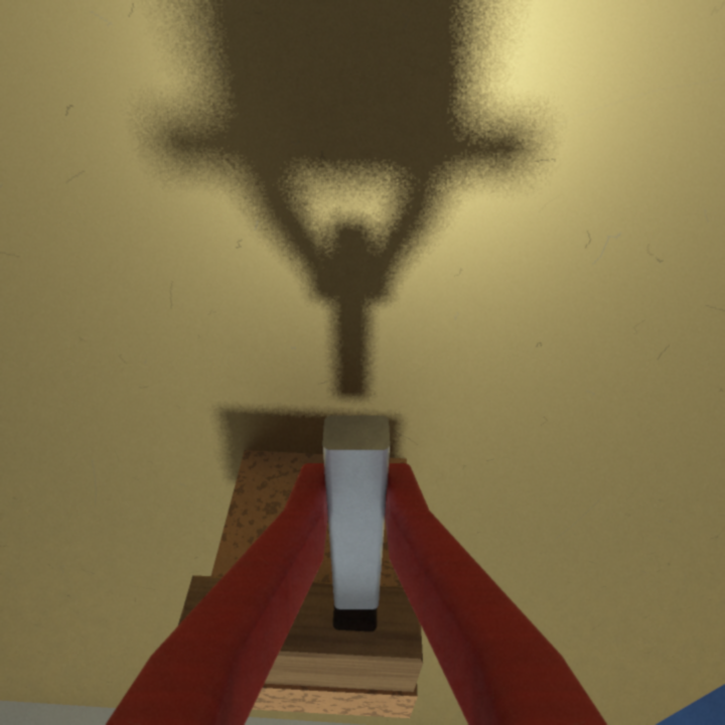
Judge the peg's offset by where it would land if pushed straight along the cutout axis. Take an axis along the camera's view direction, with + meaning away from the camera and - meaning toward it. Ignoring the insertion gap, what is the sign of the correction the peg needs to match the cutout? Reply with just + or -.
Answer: -
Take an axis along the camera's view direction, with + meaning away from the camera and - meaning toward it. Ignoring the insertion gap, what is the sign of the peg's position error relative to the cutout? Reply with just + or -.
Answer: +
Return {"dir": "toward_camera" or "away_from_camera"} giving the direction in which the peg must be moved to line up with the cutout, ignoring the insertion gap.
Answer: {"dir": "toward_camera"}
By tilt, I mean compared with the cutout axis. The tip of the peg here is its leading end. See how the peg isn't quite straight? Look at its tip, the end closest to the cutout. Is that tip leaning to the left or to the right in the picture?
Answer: Right
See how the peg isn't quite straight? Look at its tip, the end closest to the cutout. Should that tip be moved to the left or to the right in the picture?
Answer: Left
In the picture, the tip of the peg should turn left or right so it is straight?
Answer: left
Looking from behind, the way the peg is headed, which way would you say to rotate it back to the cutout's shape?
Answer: Clockwise.
